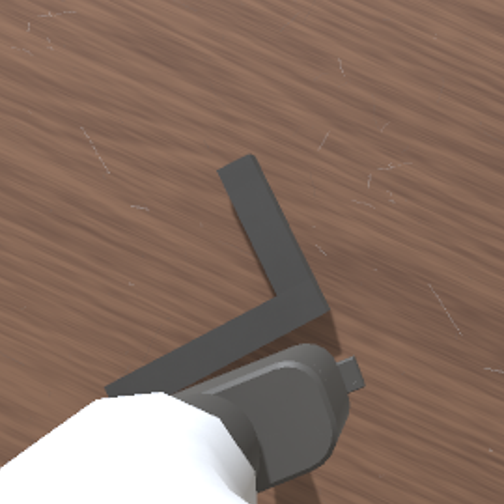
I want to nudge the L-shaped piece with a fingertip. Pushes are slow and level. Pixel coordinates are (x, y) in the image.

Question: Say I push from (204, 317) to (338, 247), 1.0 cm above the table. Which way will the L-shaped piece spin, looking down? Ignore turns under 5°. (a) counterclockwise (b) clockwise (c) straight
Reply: c
